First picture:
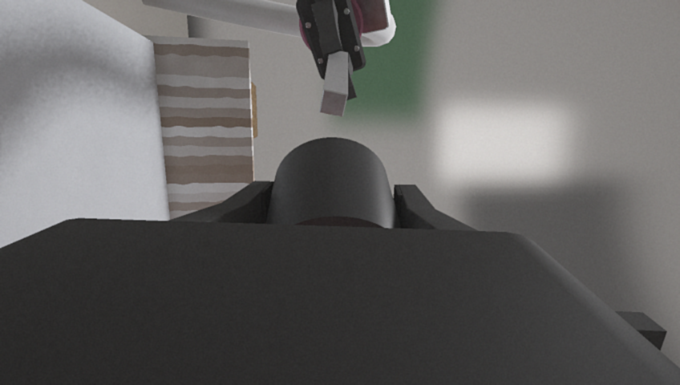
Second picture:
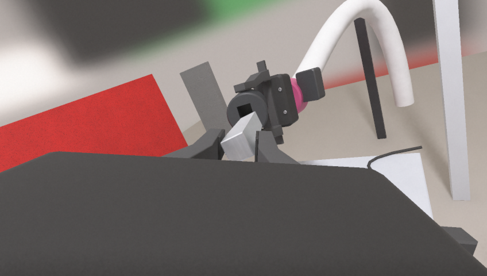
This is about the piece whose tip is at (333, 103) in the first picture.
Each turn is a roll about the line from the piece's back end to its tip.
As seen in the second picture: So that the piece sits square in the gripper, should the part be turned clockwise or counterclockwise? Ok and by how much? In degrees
Clockwise, 28.9°

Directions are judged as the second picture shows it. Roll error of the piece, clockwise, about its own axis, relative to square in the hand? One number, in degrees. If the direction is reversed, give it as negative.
-28.9

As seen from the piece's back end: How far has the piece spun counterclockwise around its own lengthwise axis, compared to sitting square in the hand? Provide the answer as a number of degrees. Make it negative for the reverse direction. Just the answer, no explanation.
+28.9
